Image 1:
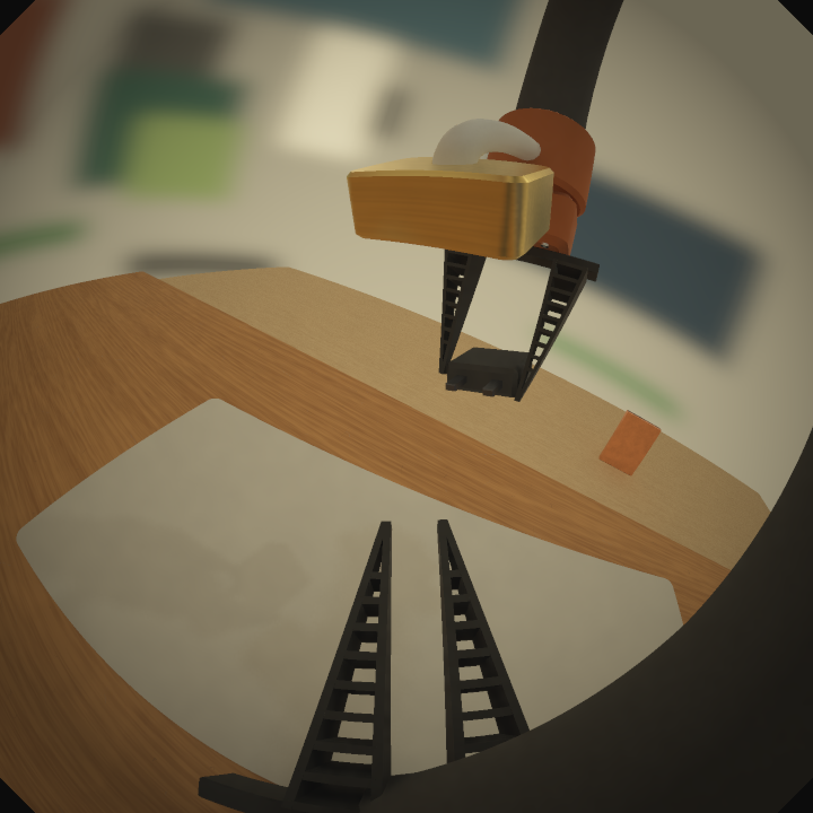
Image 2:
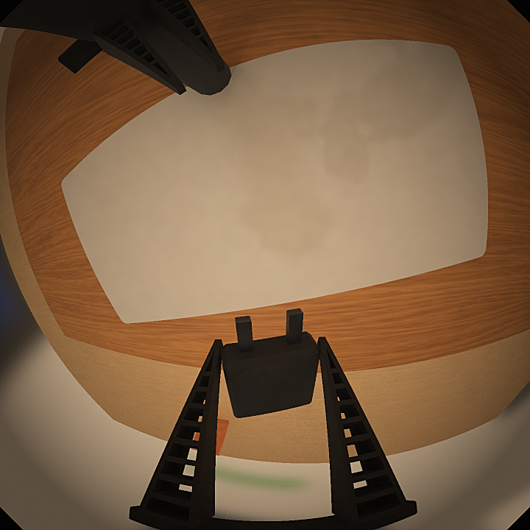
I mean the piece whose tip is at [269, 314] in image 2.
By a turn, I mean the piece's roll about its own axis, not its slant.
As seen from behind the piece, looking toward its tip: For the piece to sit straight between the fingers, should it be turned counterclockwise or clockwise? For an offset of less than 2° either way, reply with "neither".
Counterclockwise

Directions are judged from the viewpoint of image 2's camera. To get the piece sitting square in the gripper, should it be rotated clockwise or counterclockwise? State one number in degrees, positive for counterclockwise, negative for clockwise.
-12.6
